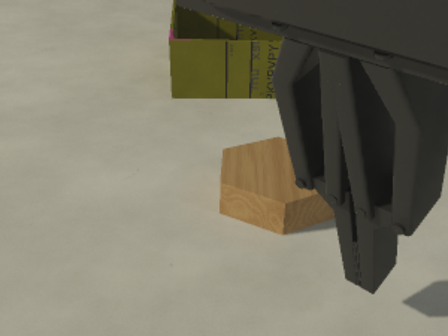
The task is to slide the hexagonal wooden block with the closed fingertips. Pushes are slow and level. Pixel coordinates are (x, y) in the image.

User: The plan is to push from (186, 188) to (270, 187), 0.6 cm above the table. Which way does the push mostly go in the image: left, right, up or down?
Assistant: right

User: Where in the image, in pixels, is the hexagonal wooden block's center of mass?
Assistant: (280, 181)

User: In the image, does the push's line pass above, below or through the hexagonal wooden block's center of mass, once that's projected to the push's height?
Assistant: Through it

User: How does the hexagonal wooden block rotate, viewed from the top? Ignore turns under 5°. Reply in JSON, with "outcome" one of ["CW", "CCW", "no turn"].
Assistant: {"outcome": "no turn"}
